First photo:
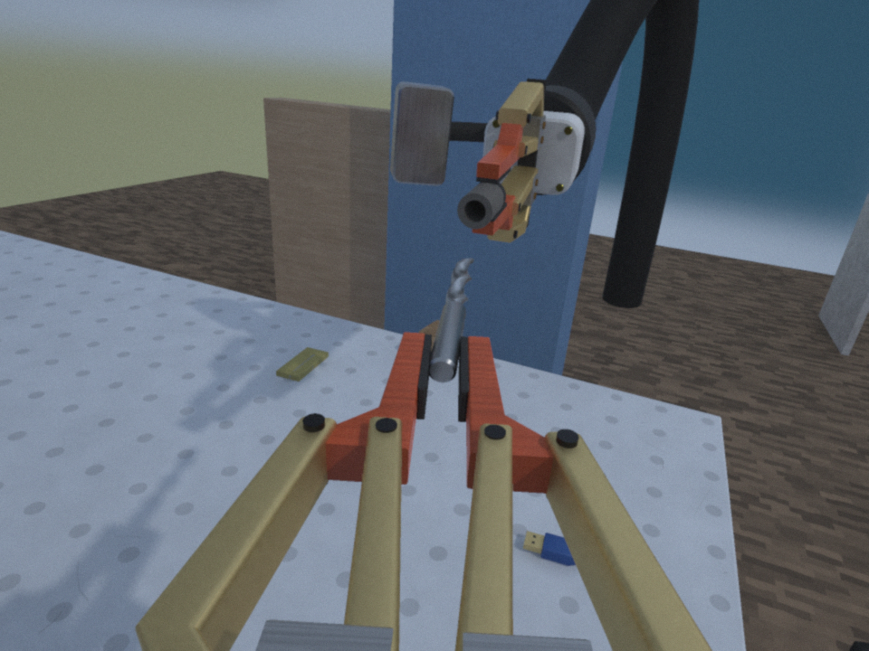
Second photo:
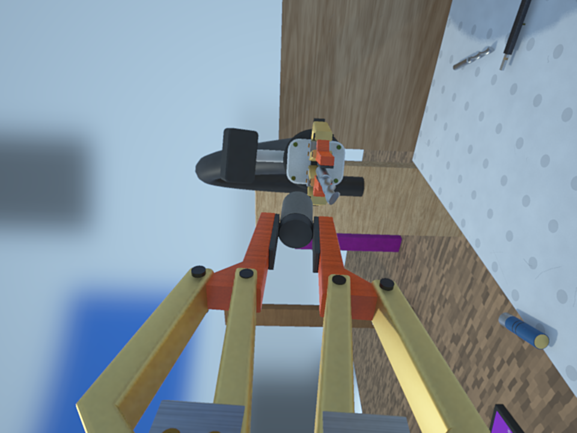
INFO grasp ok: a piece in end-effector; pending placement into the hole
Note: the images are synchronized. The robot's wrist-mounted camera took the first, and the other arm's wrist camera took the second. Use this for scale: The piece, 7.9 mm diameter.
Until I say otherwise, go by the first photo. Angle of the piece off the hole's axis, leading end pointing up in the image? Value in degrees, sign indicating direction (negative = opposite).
-1

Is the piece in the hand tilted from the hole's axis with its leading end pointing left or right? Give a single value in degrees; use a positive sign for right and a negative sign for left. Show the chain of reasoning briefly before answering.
Leading end at [464, 262]
50 mm back along its center line: [453, 314]
If it were straight, that would be at [423, 314]
The difference has a component of 29.2 px right
At about 2.95 px/mm, that's 29.2 / 2.95 = 9.9 mm
Its rear end leans asin(9.9 / 50) = 11° that way, so its leading end points left
So: -11

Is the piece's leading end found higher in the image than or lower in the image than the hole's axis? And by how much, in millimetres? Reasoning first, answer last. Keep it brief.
Leading end at [464, 262], hole at [474, 211]
Gap along the axis ≈ 11.1 mm
Pushed straight in, it lands at [471, 254]
Its miss has a component of 42.8 px down in the image
Scale that way ≈ 2.32 px/mm
Offset = 42.8 / 2.32 = 18.4 mm
So: Lower, 18.4 mm
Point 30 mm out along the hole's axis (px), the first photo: [453, 232]
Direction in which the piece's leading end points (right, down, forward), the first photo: [0.10, -0.44, 0.89]
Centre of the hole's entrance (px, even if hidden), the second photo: [297, 205]
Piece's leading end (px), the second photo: [333, 198]
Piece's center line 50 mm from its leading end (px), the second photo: [325, 180]
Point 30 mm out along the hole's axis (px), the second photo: [299, 181]
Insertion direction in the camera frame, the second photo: [-0.03, 0.47, -0.88]
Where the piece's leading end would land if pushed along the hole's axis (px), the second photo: [335, 208]

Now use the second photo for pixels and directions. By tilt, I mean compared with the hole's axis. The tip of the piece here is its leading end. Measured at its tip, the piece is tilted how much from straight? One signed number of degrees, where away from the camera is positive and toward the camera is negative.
-11°

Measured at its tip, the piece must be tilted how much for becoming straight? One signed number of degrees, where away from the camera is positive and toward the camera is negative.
+11°
